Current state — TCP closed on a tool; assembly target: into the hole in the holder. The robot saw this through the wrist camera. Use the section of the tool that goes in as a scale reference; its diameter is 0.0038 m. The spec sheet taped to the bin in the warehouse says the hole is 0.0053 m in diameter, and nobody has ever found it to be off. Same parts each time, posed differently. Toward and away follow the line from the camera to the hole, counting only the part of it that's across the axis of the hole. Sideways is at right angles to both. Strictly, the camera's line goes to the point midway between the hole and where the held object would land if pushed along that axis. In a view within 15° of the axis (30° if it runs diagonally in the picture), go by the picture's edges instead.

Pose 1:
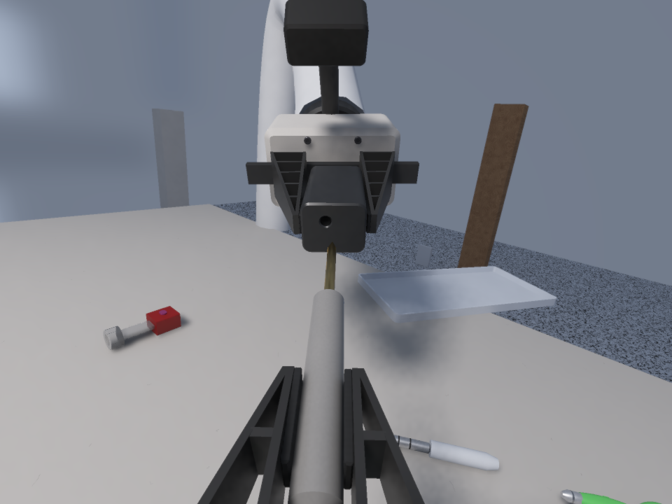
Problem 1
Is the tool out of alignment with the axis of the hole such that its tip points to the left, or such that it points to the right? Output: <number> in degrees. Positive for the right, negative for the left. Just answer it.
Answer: 0

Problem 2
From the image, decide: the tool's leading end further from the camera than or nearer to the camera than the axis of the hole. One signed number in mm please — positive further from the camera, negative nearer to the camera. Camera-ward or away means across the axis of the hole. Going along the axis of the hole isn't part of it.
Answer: 2.2
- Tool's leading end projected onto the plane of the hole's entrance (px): (333, 226)

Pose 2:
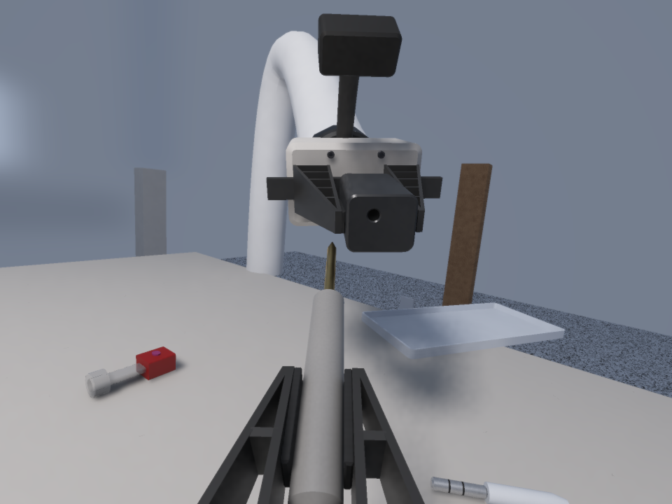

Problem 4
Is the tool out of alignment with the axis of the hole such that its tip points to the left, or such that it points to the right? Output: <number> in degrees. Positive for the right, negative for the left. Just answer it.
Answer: 7

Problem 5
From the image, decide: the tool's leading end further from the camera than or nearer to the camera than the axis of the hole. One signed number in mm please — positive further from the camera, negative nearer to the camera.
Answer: 5.4
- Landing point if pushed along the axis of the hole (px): (332, 240)

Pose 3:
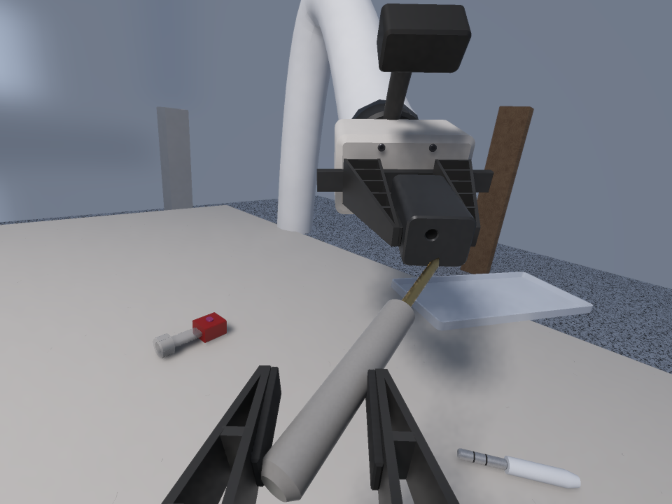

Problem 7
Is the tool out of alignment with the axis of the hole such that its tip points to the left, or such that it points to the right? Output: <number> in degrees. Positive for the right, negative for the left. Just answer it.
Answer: 27

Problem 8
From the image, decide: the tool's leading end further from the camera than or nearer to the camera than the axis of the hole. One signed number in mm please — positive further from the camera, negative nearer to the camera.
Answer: 0.0
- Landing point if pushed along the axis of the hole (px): (429, 236)

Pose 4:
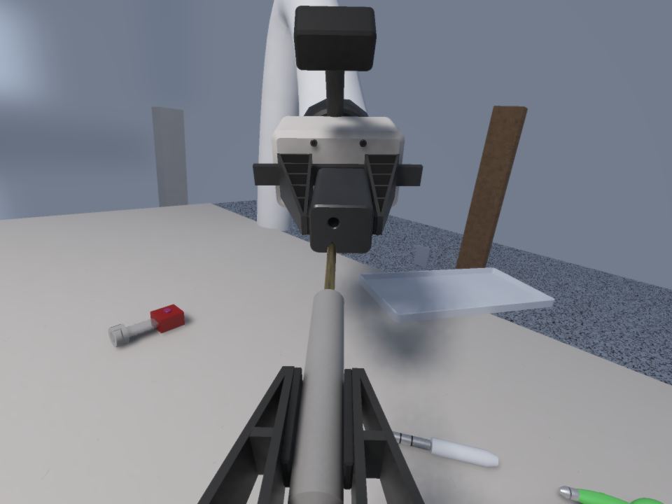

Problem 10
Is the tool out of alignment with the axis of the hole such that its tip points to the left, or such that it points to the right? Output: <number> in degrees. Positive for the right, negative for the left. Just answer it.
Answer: 0

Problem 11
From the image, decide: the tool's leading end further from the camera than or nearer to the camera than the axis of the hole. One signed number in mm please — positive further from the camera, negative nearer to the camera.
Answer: 0.0
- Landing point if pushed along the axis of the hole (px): (333, 223)

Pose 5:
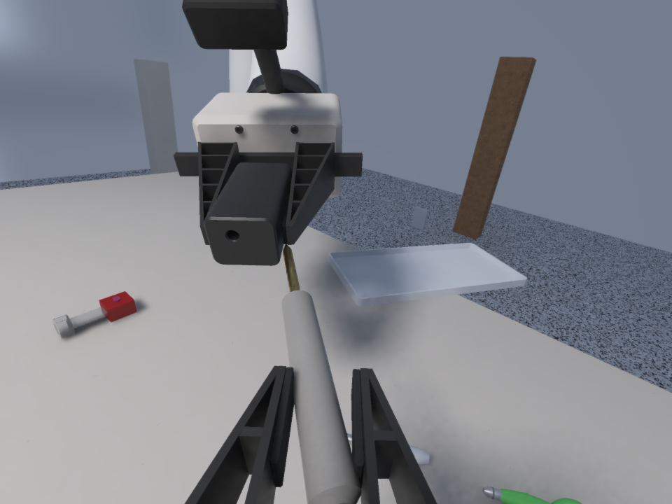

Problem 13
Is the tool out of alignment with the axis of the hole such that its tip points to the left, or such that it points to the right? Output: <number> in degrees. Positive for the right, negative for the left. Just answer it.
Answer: -10
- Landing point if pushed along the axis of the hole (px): (286, 240)

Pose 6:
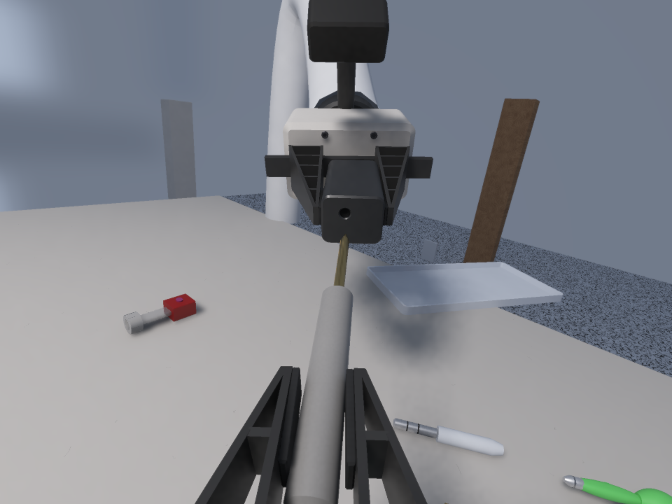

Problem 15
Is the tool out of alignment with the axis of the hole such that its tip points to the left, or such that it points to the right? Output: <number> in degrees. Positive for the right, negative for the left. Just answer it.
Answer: 3

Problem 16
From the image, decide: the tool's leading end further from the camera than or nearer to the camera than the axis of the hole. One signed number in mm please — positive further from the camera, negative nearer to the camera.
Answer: -2.1
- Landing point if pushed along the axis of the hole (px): (346, 209)

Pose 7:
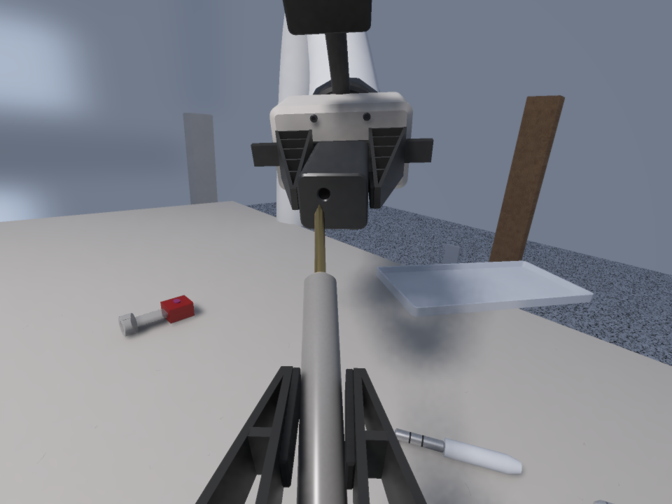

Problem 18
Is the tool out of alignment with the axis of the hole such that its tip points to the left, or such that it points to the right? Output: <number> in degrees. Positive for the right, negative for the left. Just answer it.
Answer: -12

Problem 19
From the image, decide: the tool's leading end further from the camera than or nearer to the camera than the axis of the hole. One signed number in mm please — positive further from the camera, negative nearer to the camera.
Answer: -1.3
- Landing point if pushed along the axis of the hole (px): (323, 191)

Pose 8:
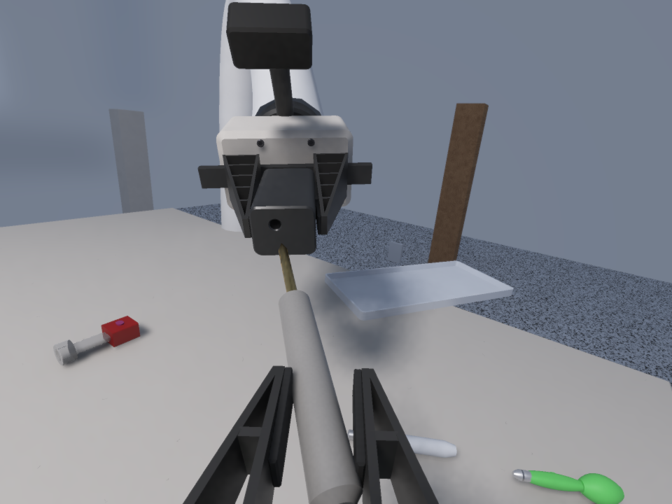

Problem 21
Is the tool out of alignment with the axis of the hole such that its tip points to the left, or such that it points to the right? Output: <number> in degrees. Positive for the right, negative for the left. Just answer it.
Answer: -10
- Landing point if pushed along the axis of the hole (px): (284, 225)
